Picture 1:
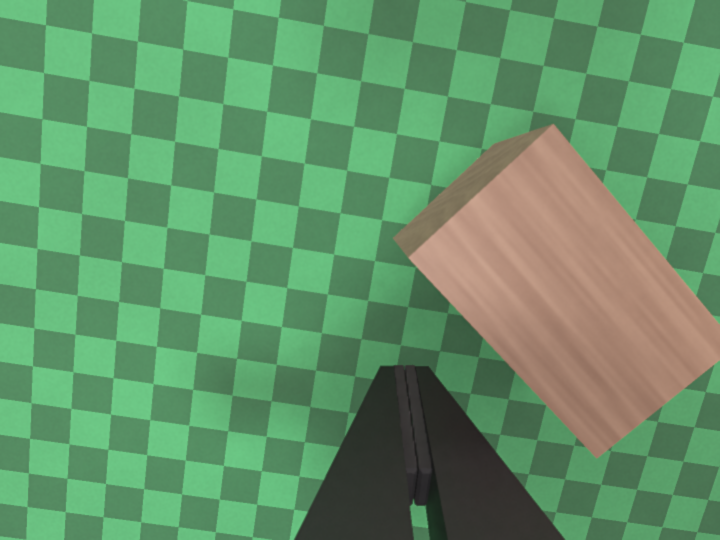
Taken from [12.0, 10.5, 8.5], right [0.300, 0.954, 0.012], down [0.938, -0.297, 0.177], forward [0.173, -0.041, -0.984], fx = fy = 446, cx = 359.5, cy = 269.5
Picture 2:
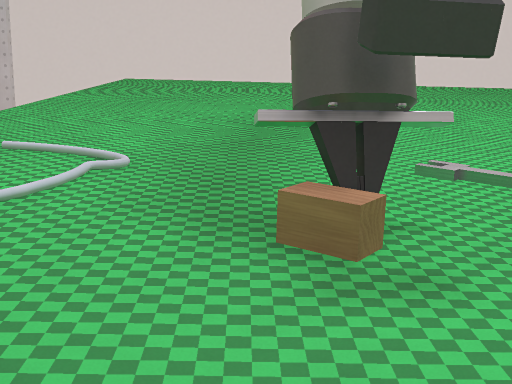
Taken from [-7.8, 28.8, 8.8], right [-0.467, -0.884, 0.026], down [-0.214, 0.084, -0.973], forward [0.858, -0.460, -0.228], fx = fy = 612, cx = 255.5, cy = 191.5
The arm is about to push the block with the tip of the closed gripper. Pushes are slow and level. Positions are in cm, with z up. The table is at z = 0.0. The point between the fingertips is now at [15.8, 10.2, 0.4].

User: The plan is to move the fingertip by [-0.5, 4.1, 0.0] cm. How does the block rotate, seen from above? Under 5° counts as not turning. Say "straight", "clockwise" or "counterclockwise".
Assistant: counterclockwise

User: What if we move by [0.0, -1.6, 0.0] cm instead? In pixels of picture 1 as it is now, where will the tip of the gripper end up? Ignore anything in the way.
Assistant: [322, 404]

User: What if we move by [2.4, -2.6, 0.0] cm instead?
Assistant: [313, 521]

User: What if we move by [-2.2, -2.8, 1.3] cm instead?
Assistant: [204, 340]
